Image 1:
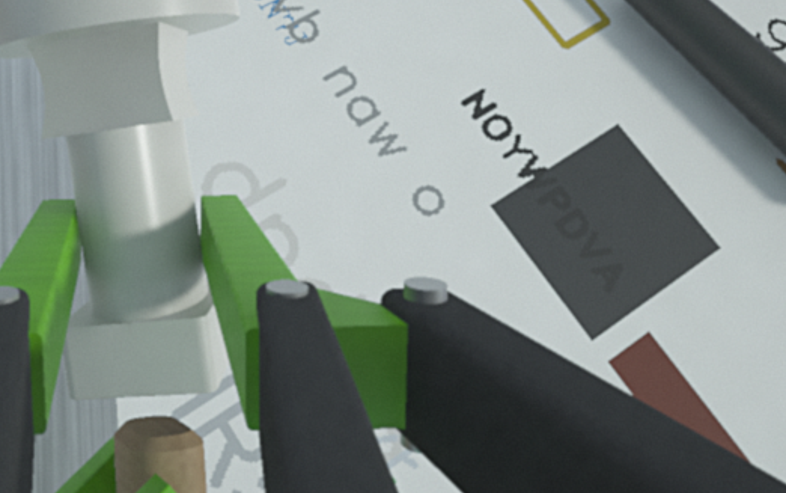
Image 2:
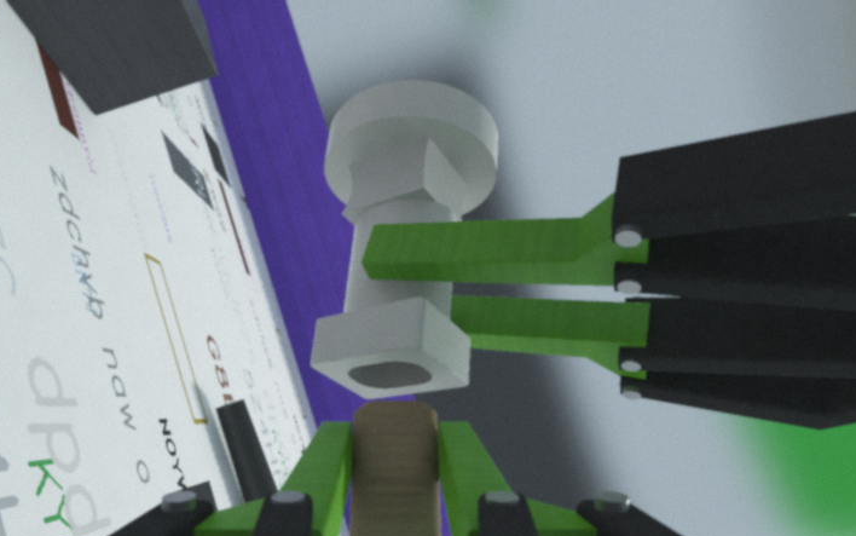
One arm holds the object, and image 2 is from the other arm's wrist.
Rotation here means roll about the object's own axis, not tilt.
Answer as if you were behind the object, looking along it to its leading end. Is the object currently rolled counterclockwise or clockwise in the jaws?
Clockwise
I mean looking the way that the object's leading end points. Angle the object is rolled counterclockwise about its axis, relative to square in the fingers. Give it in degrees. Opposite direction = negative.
-14
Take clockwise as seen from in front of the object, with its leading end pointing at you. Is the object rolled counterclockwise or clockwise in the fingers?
Counterclockwise
